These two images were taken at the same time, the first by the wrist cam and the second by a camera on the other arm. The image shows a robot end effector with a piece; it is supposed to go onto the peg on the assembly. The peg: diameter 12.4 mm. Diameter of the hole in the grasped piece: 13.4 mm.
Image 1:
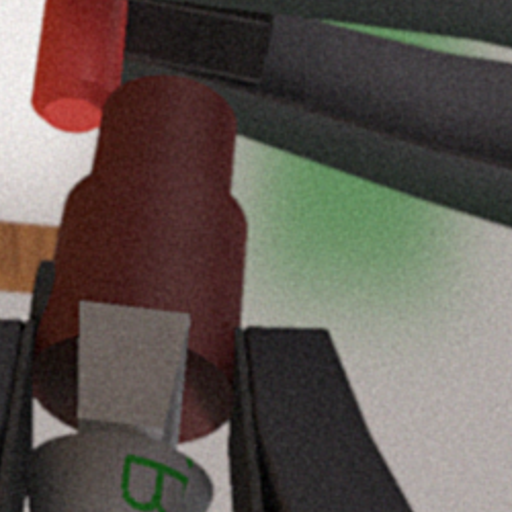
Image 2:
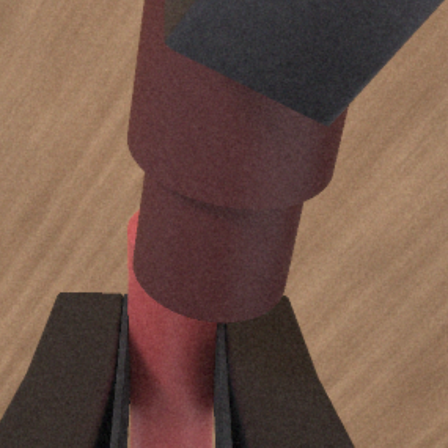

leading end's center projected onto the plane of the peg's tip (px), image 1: [170, 104]
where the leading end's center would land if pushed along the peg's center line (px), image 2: [208, 289]

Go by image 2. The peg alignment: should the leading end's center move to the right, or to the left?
left
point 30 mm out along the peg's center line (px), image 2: [176, 15]
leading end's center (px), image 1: [169, 121]
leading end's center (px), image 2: [208, 271]
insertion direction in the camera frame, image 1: [0.06, -0.75, 0.66]
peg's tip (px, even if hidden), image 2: [173, 217]
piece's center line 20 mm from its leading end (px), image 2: [234, 126]

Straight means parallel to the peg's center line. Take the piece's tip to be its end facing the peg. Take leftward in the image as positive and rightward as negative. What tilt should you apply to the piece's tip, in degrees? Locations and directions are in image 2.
-6.7°
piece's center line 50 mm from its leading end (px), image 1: [120, 469]
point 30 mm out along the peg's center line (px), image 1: [50, 315]

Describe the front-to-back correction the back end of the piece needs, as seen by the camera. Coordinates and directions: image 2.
Leaning toward the camera

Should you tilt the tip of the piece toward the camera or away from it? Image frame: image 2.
away

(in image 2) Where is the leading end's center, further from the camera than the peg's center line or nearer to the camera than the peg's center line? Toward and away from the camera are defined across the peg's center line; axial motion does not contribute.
nearer

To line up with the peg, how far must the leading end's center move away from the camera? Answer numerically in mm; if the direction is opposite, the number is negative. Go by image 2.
13.2
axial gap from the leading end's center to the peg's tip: 2.8 mm
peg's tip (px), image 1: [72, 116]

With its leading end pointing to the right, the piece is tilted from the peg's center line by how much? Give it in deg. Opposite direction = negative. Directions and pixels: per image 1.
4.1
